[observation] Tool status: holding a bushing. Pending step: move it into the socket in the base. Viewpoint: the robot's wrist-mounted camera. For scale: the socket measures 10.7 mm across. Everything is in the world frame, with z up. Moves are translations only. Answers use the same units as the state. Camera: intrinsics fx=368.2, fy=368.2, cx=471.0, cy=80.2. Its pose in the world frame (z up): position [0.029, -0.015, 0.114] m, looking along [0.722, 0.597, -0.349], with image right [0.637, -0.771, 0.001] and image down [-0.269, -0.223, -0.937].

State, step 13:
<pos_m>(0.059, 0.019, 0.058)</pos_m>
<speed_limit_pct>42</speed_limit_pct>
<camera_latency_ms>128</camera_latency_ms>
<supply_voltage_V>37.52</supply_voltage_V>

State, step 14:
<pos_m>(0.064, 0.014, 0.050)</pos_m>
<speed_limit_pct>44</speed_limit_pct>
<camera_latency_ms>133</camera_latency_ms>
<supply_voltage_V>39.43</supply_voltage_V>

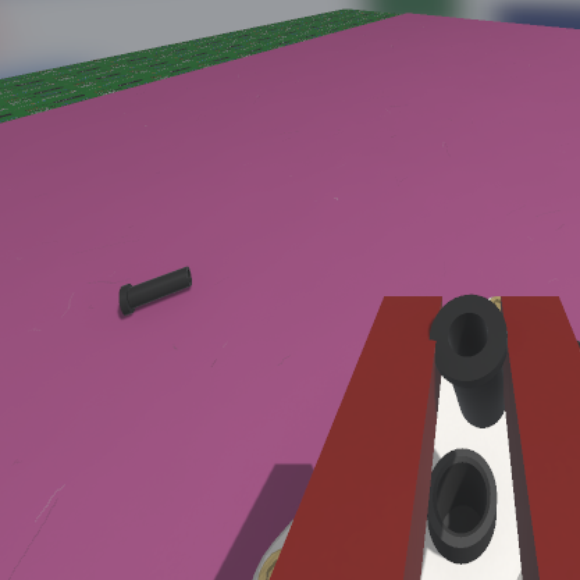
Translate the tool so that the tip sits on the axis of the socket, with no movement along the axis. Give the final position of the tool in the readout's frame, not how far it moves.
(0.063, 0.018, 0.050)

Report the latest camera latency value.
133 ms
